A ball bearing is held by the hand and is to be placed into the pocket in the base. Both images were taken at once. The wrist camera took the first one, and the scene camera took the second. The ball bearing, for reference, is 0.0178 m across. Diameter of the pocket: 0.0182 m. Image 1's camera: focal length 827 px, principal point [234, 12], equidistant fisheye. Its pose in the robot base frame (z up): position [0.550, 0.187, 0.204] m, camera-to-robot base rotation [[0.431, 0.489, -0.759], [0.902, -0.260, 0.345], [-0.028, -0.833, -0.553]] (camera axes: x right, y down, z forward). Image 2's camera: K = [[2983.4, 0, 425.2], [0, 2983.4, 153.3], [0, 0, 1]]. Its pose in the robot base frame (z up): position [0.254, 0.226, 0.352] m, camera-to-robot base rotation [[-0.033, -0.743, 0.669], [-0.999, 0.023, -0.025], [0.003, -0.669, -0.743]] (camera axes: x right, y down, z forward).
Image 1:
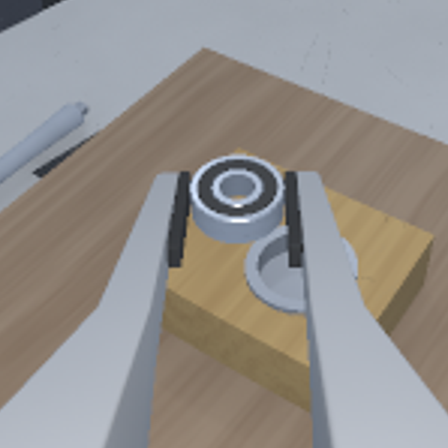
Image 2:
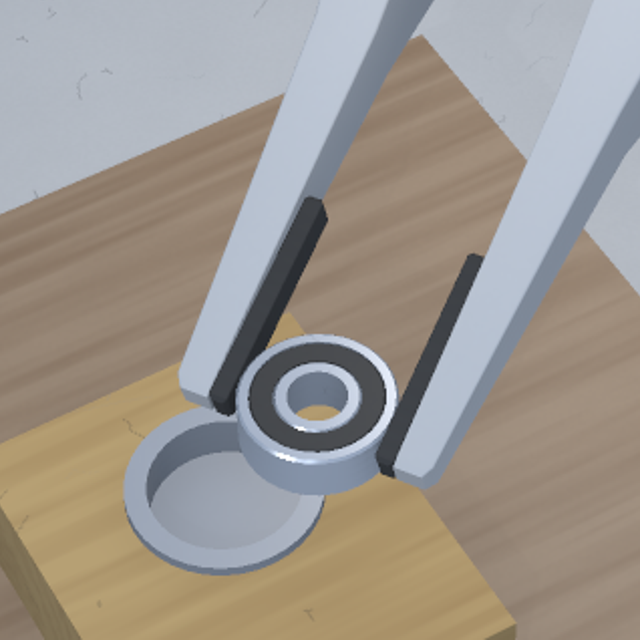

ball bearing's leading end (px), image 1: [238, 208]
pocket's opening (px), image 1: [301, 265]
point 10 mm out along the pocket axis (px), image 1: [303, 233]
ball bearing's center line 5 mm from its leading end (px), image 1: [237, 190]
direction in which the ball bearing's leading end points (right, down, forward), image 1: [0.03, 0.83, 0.55]
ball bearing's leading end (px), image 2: [318, 429]
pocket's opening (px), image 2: [224, 484]
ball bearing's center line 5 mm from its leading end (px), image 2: [317, 402]
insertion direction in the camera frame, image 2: [0.00, 0.67, 0.74]
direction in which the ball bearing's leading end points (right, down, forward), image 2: [0.00, 0.67, 0.74]
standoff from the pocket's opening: 17.6 mm
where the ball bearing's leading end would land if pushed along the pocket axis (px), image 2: [322, 521]
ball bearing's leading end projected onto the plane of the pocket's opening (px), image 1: [240, 265]
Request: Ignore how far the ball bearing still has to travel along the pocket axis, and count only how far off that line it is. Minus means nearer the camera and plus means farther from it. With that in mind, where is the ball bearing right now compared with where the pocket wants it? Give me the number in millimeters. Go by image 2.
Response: -6.2 mm
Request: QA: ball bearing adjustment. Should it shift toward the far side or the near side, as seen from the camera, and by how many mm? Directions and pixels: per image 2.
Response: Far side, 6.2 mm
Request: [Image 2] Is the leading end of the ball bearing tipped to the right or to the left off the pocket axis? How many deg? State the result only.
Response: 0 deg
